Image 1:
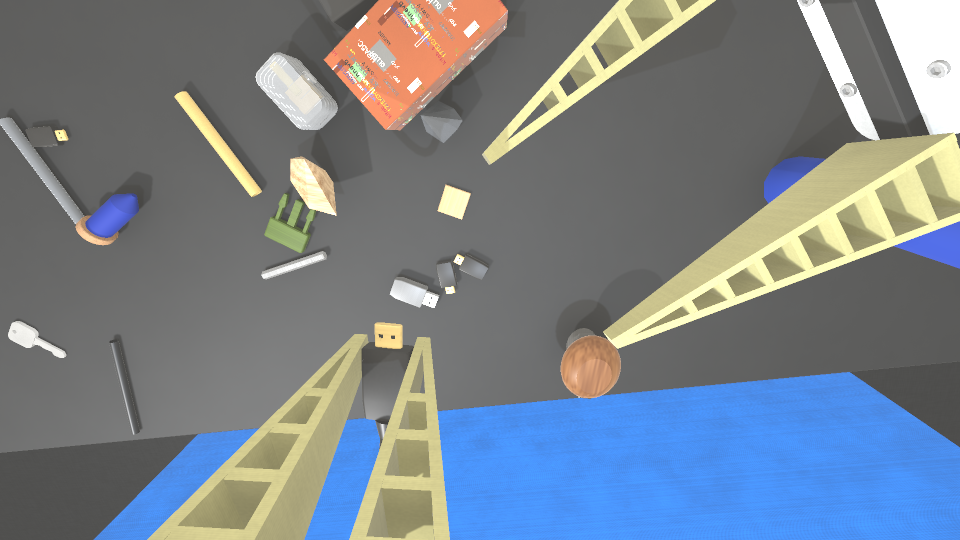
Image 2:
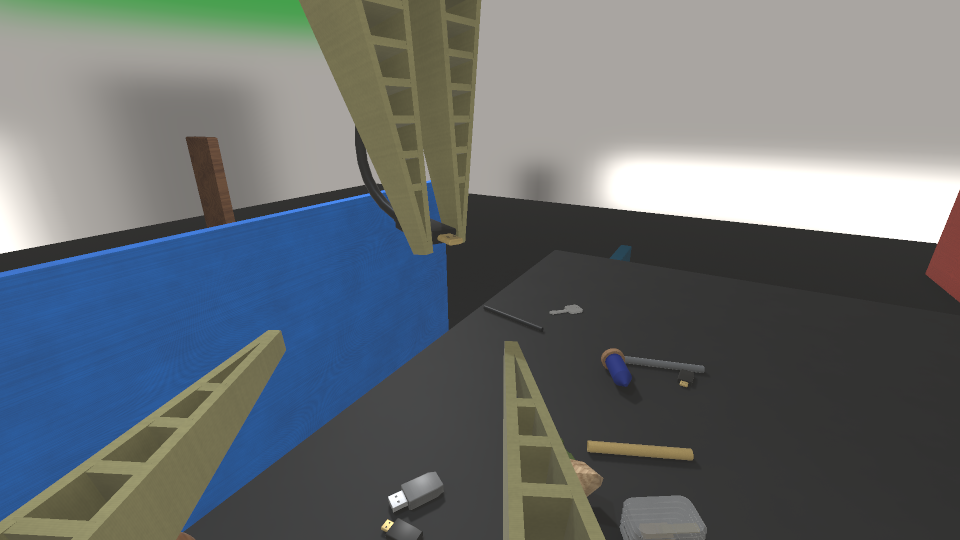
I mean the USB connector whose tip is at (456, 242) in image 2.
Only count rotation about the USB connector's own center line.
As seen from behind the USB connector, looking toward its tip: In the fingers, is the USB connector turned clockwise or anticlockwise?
anticlockwise
